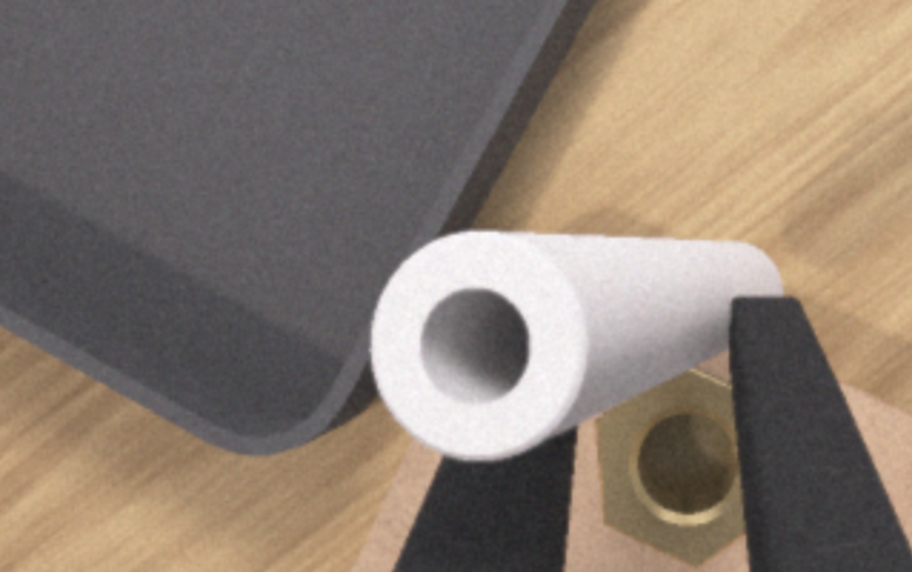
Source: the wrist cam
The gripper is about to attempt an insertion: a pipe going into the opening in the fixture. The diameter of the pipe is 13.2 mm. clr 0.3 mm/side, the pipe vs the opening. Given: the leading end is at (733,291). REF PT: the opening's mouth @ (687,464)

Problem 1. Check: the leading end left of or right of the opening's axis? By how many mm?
6 mm right
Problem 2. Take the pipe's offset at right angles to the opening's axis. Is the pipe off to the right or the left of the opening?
It's off to the right.
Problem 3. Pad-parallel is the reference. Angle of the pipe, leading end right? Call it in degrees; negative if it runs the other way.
12
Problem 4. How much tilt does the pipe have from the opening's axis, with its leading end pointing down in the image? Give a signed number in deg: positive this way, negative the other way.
-1
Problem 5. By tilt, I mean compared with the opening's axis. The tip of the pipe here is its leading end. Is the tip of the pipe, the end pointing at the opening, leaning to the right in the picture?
Yes
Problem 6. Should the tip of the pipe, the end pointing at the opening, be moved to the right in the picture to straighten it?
No
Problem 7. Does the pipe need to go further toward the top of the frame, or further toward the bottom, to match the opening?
Further toward the bottom
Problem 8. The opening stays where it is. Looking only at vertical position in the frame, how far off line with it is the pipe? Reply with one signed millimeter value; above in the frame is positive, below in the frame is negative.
+24 mm
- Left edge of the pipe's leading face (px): (684,291)
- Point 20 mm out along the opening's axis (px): (689,489)
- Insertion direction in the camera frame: [0.01, 0.09, 1.00]
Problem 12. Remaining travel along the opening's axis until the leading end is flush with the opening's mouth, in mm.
Hard to tell when looking along the axis: probably 6 to 26 mm. A side view would help.
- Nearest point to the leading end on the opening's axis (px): (688,475)
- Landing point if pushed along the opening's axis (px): (730,290)
